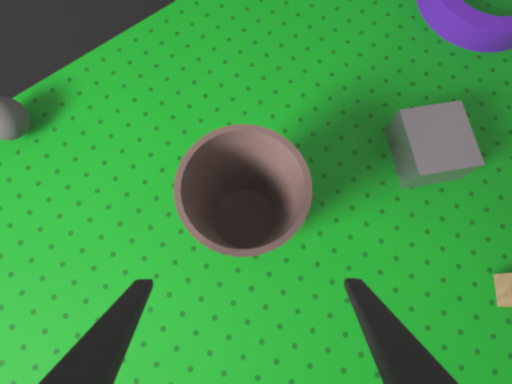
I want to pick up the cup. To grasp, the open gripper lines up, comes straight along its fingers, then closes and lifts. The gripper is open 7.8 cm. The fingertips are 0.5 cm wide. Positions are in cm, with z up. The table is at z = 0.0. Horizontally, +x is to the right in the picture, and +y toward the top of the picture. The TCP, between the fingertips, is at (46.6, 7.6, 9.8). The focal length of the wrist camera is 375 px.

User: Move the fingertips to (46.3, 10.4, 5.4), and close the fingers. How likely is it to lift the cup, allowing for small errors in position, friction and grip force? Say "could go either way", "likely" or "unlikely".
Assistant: unlikely

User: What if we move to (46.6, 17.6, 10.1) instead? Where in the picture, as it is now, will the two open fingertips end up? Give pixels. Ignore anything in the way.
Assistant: (168, 67) and (331, 68)

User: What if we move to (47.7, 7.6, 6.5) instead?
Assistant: (191, 286) and (349, 285)
